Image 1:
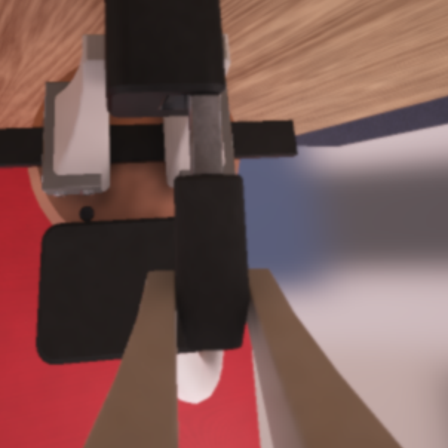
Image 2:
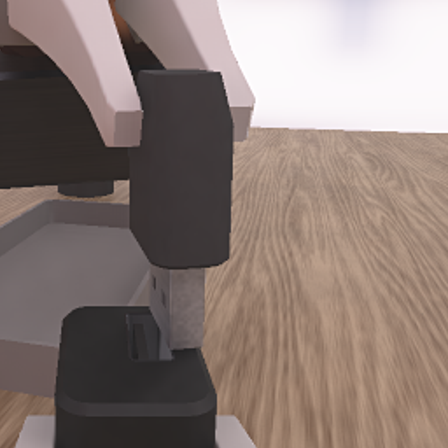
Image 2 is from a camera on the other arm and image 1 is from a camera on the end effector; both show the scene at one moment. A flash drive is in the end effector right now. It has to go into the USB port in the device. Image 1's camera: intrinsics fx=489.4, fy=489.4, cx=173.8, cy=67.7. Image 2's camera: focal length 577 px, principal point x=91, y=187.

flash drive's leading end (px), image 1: x=202, y=101
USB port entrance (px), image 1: x=178, y=102
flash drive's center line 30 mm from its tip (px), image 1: x=210, y=302
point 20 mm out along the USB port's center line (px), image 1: x=184, y=229
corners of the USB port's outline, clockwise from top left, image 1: x=166, y=95, x=199, y=94, x=187, y=108, x=159, y=109
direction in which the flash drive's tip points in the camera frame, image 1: [-0.02, -0.97, 0.26]
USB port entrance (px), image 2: x=147, y=335
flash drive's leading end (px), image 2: x=174, y=328
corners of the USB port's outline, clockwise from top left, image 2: x=126, y=313, x=161, y=313, x=173, y=360, x=131, y=360
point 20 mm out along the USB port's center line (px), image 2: x=151, y=191
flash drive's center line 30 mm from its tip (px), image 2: x=177, y=108
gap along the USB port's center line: 0.3 mm
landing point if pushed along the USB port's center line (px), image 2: x=174, y=329
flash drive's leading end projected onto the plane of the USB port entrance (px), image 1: x=202, y=100
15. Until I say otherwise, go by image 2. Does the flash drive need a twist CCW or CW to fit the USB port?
It needs a 7° twist CW.
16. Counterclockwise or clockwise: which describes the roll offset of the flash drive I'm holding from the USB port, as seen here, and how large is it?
Counterclockwise, 7°.
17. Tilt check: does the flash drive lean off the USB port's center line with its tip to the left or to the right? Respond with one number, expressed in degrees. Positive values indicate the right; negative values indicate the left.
+1
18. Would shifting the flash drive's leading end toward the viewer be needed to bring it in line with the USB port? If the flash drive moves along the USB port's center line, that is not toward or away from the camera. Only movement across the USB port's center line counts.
yes
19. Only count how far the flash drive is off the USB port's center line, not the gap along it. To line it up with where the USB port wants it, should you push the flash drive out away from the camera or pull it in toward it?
Pull in
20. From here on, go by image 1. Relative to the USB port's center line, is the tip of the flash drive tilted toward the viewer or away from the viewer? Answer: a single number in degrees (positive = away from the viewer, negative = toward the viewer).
+1
